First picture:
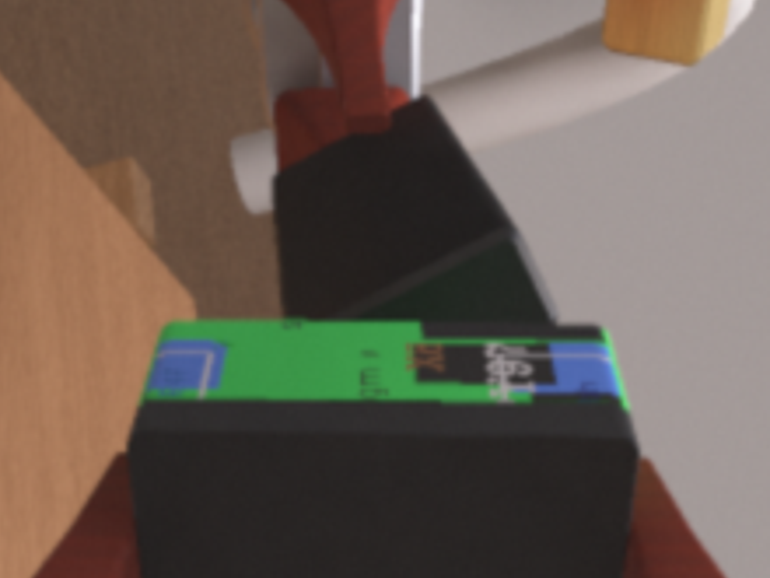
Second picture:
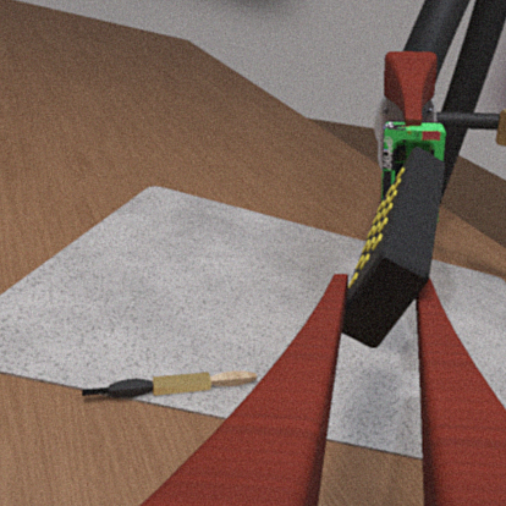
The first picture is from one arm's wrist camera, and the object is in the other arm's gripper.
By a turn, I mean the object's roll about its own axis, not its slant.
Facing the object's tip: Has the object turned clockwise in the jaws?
no
